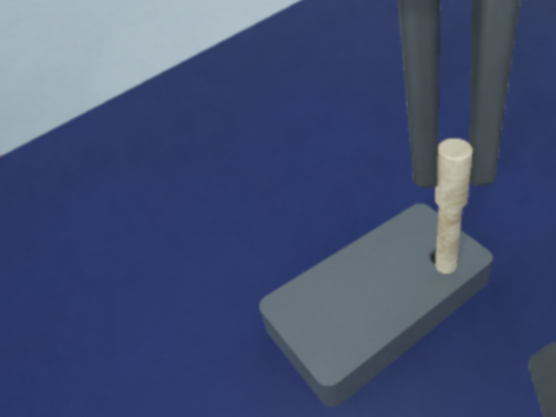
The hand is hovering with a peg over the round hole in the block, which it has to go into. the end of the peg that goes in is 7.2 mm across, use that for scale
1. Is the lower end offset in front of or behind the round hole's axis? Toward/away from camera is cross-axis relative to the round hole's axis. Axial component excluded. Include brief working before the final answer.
Lower end at (446, 266), round hole at (444, 255)
Gap along the axis ≈ 0.1 mm
Pushed straight in, it lands at (445, 266)
Its miss has a component of 10.5 px toward the viewer
Scale that way ≈ 2.18 px/mm
Offset = 10.5 / 2.18 = 4.8 mm
=> In front

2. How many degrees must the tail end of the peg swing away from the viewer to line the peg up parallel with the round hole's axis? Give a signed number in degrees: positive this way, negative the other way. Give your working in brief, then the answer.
If it were straight, the peg would be seen about 40° from end-on
It's seen about 40° from end-on
Its tail end leans 40 - 40 = 0°
=> 0

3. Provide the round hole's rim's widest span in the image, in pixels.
26 px

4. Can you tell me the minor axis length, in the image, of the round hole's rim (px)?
20 px

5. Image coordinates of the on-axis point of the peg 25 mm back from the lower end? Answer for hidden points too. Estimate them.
(450, 214)

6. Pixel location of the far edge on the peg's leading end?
(446, 259)
